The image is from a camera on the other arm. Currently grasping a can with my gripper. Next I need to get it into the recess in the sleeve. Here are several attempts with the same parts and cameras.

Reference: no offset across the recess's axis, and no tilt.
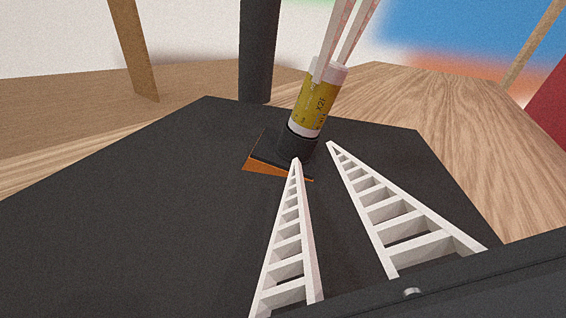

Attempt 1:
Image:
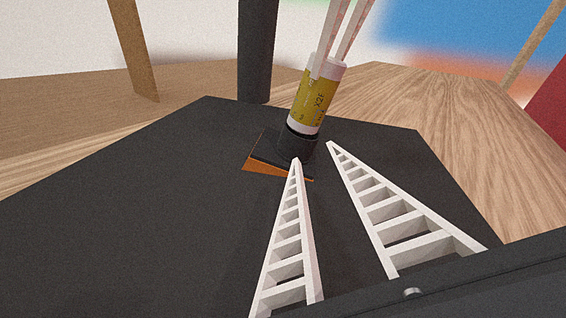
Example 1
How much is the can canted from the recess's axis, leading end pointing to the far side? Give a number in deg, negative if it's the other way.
-1

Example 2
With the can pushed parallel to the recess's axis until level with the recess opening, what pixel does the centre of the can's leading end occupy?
(300, 129)

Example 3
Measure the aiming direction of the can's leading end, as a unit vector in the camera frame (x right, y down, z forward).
[-0.31, 0.78, 0.55]

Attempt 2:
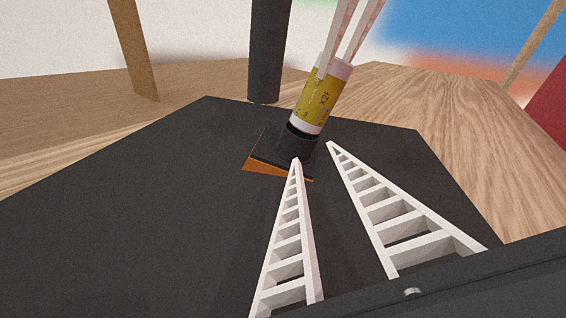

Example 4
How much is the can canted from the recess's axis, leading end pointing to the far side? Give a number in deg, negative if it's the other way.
-7

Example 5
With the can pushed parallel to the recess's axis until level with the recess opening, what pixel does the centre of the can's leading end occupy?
(302, 131)

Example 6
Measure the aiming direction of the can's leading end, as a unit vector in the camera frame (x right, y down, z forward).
[-0.39, 0.81, 0.45]

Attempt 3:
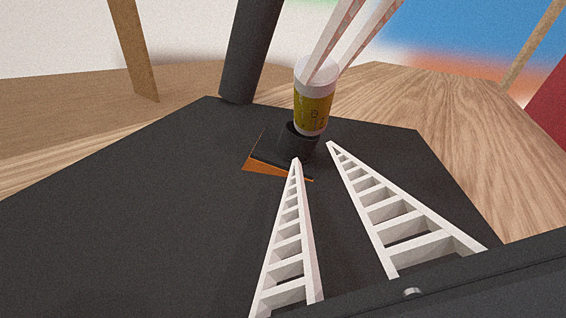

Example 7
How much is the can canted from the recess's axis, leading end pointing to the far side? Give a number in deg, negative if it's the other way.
33

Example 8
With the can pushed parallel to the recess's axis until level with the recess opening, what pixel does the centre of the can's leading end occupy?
(306, 130)

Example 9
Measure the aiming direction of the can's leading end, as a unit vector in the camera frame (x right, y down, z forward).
[0.05, 0.44, 0.90]

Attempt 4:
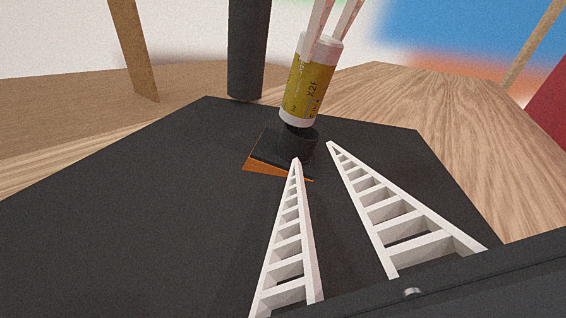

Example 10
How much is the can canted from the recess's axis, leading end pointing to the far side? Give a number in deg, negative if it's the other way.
5

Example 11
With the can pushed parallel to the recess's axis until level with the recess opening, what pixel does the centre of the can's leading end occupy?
(290, 132)

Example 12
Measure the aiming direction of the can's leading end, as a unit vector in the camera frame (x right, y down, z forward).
[-0.25, 0.73, 0.63]

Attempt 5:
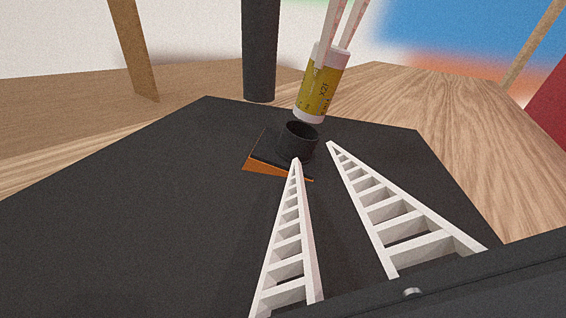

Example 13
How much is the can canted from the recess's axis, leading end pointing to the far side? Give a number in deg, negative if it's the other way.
2

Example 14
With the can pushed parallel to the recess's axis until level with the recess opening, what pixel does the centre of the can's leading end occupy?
(303, 125)

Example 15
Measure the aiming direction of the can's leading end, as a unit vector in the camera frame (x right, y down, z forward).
[-0.26, 0.77, 0.58]

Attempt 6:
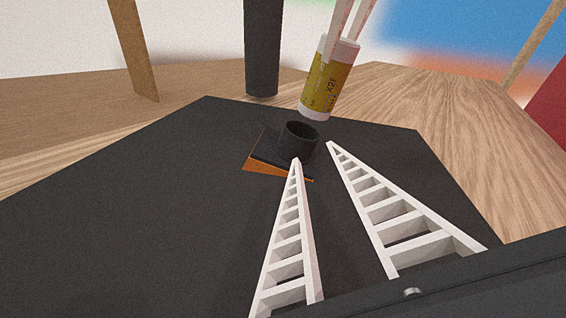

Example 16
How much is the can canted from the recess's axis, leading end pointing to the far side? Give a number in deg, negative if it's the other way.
4

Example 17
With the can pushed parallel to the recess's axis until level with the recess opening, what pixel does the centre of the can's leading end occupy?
(305, 129)

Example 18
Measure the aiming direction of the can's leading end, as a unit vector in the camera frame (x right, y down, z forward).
[-0.26, 0.74, 0.62]

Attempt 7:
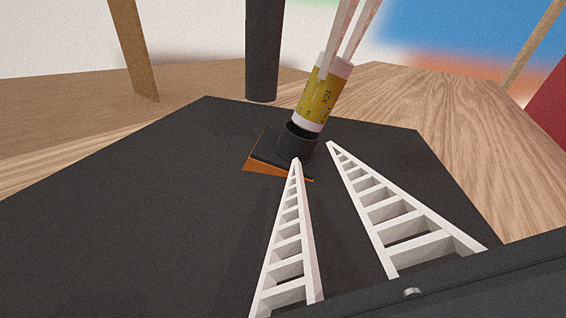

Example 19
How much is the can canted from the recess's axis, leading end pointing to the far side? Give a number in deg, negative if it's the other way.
-7

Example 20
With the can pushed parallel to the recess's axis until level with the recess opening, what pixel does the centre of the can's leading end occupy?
(303, 129)

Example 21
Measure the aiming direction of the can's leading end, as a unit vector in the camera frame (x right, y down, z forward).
[-0.37, 0.81, 0.45]
